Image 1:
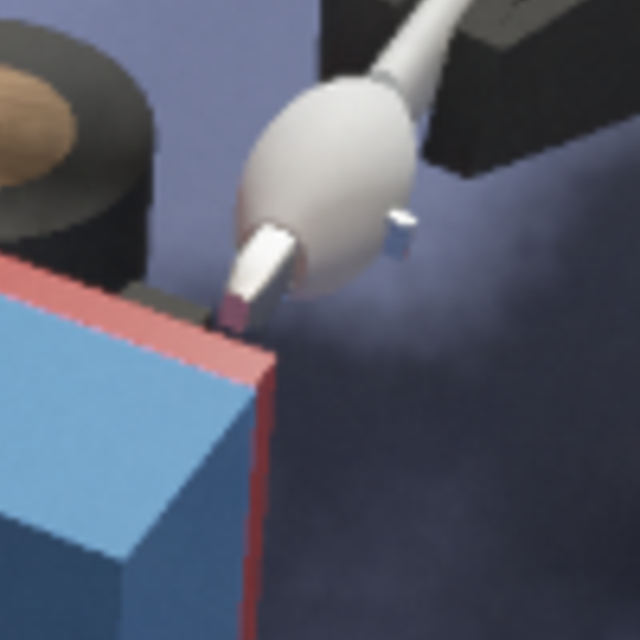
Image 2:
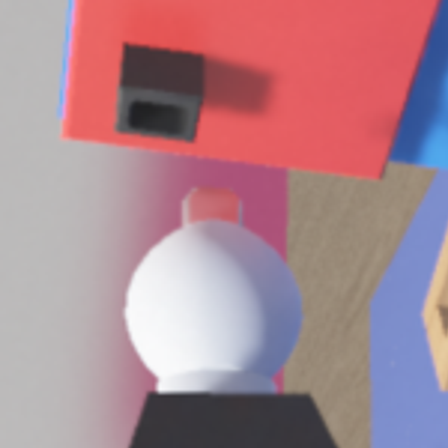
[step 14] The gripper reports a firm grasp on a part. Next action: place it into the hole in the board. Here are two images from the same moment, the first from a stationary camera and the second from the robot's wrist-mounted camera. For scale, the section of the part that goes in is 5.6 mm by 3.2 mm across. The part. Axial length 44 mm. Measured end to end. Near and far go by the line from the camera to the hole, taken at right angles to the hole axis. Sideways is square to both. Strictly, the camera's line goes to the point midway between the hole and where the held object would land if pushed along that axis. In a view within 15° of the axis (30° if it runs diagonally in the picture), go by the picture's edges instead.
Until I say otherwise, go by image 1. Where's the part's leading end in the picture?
(234, 311)

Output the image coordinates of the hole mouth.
(172, 338)

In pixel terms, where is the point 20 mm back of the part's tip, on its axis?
(347, 159)

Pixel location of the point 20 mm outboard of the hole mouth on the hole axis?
(298, 181)

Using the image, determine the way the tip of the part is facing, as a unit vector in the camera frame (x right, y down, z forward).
[-0.52, 0.53, -0.67]

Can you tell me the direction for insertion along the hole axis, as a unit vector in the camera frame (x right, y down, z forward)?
[-0.55, 0.54, -0.64]

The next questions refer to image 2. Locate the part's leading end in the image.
(212, 195)

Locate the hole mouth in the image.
(158, 117)

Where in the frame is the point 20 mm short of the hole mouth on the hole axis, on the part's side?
(152, 255)

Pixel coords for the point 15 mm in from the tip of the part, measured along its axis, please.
(214, 302)

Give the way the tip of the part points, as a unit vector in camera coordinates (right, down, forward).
[-0.04, -0.77, 0.64]

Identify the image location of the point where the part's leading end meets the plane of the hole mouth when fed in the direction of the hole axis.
(212, 123)

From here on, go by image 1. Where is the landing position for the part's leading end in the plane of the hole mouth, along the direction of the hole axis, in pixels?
(165, 397)

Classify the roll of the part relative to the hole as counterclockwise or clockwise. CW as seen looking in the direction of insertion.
Counterclockwise

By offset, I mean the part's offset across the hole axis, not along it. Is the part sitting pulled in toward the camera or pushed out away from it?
Pushed out away from the camera, 5.2 mm.

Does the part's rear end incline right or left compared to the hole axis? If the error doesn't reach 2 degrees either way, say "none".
none

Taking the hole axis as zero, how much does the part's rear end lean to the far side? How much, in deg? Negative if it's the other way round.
2

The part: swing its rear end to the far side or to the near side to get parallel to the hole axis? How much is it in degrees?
Near side, 2 degrees
